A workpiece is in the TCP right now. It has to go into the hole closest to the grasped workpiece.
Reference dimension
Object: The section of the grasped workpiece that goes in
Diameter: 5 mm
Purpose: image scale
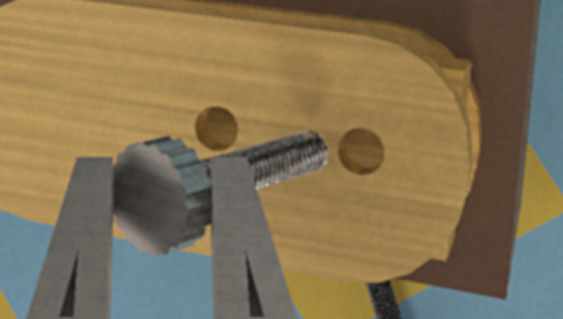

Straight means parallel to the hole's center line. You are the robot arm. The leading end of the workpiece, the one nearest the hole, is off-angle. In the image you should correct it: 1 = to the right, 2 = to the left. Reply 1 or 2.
2
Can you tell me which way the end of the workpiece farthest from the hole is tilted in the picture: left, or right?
Left
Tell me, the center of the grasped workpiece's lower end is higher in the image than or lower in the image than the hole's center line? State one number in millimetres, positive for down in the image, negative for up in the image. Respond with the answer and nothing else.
-0.7
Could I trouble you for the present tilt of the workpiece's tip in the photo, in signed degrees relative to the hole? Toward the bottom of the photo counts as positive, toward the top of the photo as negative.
-2°
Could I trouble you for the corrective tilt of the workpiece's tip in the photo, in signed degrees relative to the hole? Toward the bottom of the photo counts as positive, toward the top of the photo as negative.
+2°
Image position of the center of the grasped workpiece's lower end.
(313, 150)
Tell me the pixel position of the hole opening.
(361, 151)
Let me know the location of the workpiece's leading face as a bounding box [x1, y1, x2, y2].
[297, 130, 329, 169]
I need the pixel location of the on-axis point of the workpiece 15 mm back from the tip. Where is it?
(234, 173)
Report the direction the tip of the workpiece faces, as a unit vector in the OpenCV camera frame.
[0.70, -0.04, 0.72]
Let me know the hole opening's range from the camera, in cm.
15.1 cm
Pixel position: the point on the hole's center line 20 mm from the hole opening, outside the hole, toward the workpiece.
(330, 184)
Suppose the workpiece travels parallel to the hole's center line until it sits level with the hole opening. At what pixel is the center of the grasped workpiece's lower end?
(321, 143)
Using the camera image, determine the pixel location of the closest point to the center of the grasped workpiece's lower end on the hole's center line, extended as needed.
(354, 158)
